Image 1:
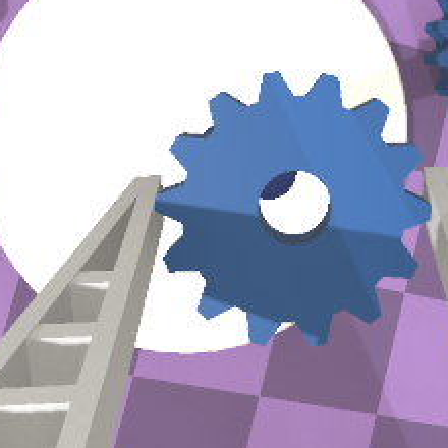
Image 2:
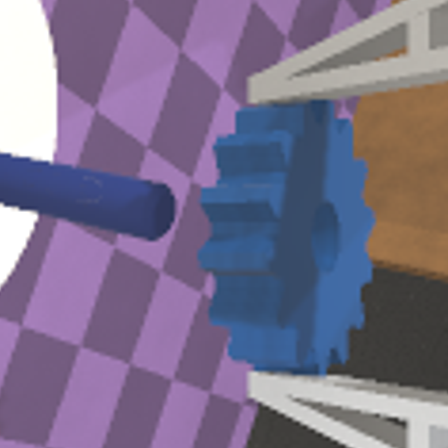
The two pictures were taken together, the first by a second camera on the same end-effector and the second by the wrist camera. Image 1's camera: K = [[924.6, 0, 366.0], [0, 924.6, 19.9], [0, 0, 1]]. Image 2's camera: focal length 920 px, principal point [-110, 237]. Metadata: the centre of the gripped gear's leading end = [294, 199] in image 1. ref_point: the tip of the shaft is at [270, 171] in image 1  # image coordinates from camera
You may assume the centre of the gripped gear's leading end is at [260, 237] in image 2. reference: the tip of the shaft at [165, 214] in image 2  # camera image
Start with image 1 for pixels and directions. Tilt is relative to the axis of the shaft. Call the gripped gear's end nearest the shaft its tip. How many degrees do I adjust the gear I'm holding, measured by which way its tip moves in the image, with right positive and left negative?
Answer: -12°
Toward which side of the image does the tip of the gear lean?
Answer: Right
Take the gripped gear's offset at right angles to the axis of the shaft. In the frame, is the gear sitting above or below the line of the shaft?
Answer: Below
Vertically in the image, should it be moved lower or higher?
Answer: Higher
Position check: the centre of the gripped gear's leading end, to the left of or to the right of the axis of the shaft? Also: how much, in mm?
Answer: 0 mm
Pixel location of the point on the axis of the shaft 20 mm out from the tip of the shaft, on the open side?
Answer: [297, 186]
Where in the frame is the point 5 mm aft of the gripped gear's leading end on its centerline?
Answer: [294, 204]
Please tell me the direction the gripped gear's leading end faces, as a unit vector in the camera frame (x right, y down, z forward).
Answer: [-0.09, 0.06, 0.99]
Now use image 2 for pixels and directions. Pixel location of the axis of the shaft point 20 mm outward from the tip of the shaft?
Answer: [287, 240]
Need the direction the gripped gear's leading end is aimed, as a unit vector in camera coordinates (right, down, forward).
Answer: [-0.70, 0.00, 0.71]
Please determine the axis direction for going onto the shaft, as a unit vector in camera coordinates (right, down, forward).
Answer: [-0.68, -0.21, 0.71]
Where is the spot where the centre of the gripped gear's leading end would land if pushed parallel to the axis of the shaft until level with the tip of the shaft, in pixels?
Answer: [157, 214]
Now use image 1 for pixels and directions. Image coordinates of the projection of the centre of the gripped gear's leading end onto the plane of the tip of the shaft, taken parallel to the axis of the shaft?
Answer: [272, 185]
